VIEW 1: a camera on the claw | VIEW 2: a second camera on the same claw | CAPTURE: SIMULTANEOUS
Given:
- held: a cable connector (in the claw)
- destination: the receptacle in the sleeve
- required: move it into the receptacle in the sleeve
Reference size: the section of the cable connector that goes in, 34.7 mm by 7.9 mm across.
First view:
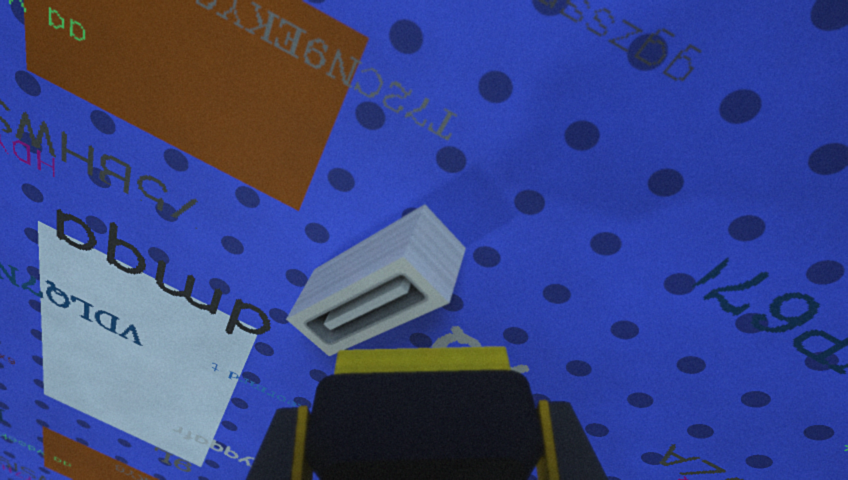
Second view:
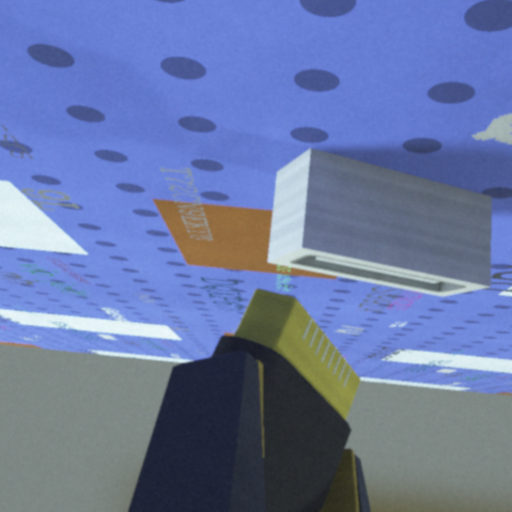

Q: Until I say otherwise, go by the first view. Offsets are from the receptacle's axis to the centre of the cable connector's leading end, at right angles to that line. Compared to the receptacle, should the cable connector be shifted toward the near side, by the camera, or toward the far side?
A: Toward the far side, 10.5 mm.
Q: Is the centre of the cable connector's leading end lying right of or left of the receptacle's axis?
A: right
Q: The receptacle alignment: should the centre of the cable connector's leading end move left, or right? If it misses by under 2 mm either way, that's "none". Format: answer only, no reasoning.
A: left
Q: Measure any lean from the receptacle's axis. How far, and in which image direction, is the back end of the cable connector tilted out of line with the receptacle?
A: 10.7° to the right
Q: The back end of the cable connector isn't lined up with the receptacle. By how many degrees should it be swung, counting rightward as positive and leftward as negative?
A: -10.7°
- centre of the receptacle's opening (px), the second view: (379, 274)
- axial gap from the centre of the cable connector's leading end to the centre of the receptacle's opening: 15.6 mm
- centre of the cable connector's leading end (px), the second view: (313, 337)
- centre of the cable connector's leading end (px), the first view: (422, 362)
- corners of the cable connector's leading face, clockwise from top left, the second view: (254, 286), (296, 296), (362, 379), (326, 368)
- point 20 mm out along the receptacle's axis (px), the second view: (374, 376)
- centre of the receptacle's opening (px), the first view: (362, 311)
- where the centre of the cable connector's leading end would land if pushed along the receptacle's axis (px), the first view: (438, 309)
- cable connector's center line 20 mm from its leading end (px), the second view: (267, 448)
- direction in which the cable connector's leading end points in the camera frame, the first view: [-0.01, -0.47, 0.89]
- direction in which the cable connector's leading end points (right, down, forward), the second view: [0.40, -0.83, 0.39]
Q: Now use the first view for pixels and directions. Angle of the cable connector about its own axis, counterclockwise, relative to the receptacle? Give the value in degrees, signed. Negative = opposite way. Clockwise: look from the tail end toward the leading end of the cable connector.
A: -39.4
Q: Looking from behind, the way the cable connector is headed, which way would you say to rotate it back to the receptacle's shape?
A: Counterclockwise.
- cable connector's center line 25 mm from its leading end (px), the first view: (424, 456)
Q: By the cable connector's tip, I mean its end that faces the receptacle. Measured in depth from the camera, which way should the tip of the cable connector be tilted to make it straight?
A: Toward the camera
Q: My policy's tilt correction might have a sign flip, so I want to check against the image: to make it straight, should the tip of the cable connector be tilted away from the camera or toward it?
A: The tip should be tilted toward the camera.
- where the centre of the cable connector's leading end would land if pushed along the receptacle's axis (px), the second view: (320, 250)
